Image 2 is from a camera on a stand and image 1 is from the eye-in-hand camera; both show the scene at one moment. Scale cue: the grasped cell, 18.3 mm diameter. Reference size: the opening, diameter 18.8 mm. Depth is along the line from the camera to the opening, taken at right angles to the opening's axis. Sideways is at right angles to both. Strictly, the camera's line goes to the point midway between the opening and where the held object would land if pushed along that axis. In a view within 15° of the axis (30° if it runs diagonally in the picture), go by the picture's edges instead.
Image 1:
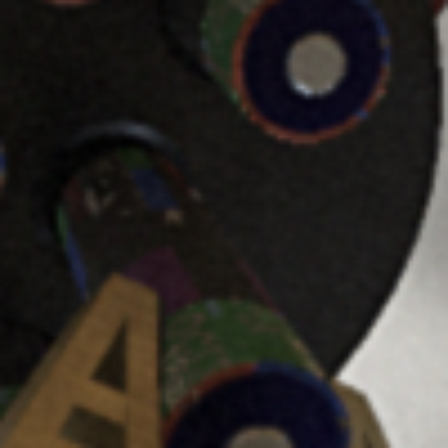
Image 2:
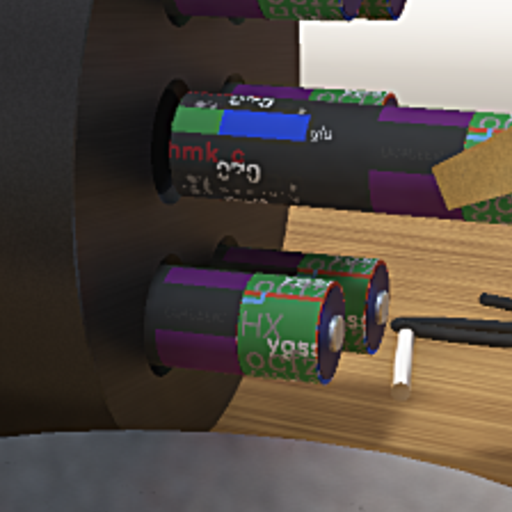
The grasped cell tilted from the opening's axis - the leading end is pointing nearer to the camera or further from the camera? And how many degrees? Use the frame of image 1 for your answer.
further, 1 degree
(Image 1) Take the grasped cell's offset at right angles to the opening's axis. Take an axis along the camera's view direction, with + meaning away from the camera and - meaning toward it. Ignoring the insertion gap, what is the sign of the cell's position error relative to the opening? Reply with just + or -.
+
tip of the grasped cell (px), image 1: (127, 214)
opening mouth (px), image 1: (114, 203)
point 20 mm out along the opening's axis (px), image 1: (143, 260)
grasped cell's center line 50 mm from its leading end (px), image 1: (215, 382)
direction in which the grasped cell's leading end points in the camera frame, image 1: [-0.24, -0.24, 0.94]
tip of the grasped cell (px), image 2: (185, 144)
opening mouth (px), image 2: (174, 141)
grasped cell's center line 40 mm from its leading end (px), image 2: (409, 161)
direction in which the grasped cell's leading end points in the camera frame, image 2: [-0.93, -0.12, 0.36]
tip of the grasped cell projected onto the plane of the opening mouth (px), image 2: (171, 143)
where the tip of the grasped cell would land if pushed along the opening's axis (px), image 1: (123, 207)
